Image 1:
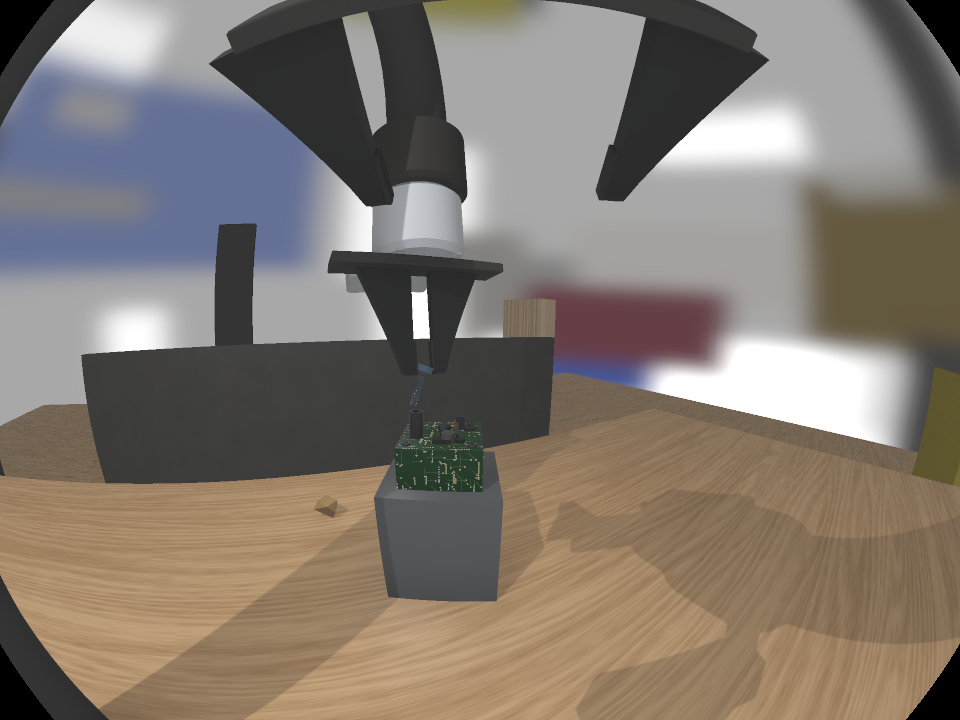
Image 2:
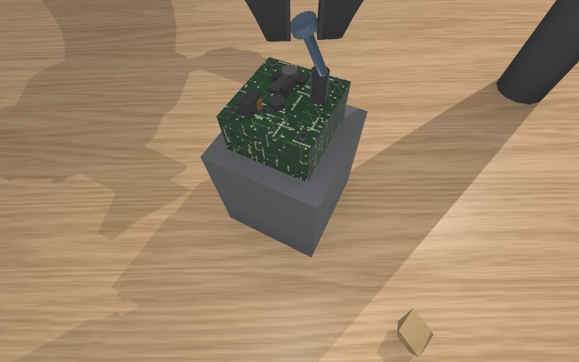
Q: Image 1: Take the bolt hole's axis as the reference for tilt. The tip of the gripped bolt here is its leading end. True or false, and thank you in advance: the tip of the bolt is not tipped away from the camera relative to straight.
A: True

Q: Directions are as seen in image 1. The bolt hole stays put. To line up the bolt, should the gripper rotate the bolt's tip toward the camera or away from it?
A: Rotate the tip 10° away from the camera.

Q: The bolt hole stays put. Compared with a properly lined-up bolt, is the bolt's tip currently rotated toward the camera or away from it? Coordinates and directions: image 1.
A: The tip is rotated 10° toward the camera.

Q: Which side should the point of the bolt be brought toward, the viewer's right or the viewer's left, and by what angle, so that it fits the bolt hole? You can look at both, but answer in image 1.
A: The viewer's right, 19°

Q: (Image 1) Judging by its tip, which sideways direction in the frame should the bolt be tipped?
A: Right

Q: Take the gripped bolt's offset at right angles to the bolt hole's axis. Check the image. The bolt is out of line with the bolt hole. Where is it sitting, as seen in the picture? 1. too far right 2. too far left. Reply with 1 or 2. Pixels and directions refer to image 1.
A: 2

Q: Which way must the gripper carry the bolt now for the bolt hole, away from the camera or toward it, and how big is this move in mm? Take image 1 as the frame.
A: Toward the camera, 4.2 mm.

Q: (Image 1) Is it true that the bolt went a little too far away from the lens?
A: Yes
